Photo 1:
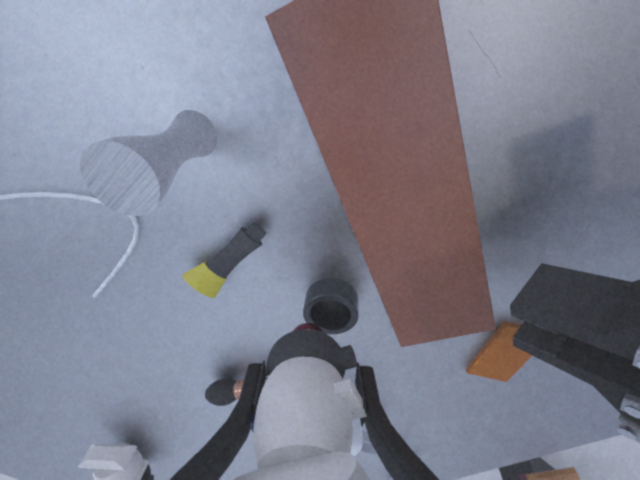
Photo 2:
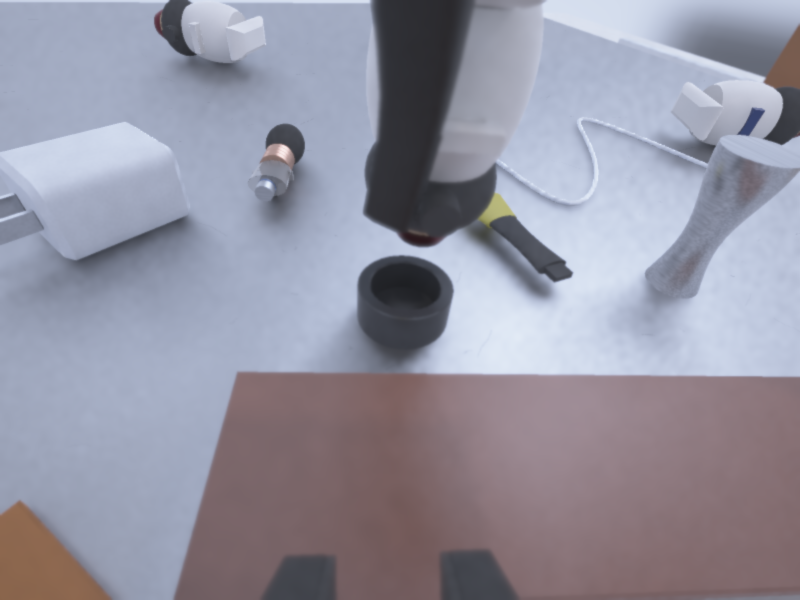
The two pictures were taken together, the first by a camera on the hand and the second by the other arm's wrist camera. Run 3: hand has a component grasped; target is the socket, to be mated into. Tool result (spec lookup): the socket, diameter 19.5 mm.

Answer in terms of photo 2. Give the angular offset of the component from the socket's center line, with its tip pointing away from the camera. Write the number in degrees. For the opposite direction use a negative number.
6

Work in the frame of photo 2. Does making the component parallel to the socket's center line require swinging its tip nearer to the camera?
yes

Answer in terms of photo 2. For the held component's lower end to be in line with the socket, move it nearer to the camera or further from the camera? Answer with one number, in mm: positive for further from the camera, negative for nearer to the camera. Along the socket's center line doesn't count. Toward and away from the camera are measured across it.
-9.2

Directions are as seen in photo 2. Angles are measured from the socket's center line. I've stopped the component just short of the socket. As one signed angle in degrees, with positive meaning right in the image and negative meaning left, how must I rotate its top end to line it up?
-2°

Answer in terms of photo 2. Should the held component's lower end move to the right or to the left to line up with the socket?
left
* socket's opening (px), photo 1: [330, 315]
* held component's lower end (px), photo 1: [307, 333]
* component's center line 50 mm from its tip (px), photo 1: [302, 450]
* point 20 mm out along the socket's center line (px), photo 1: [327, 350]
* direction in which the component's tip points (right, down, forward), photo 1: [0.00, -0.50, 0.86]
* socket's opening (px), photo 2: [405, 284]
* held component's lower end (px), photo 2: [420, 230]
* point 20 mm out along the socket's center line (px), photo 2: [413, 222]
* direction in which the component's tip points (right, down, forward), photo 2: [-0.11, 0.64, 0.76]
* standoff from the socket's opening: 11.5 mm
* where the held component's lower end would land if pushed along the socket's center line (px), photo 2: [415, 264]
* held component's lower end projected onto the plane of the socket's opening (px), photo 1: [310, 315]
